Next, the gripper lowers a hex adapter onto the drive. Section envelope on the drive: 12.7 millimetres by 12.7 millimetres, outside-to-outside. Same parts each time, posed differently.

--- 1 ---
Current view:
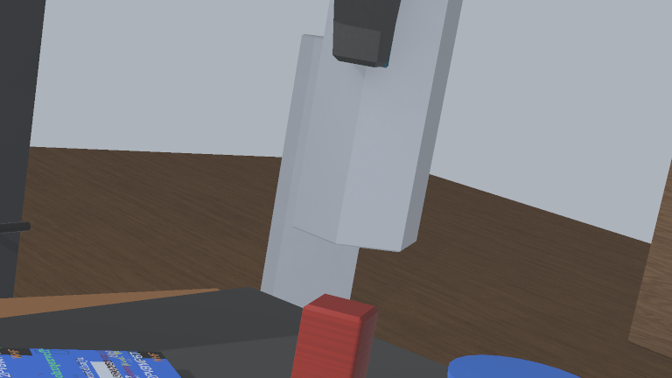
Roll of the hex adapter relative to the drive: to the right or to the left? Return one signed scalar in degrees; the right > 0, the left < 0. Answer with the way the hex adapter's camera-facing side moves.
0

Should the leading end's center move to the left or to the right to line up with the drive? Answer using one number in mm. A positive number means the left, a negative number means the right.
0
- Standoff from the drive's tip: 15 mm

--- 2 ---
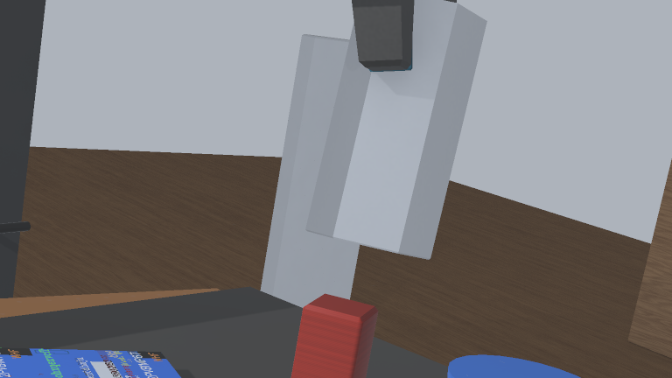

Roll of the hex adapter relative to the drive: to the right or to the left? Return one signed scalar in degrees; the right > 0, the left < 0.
-18

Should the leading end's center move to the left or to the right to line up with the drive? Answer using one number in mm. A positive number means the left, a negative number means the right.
3
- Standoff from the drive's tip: 13 mm
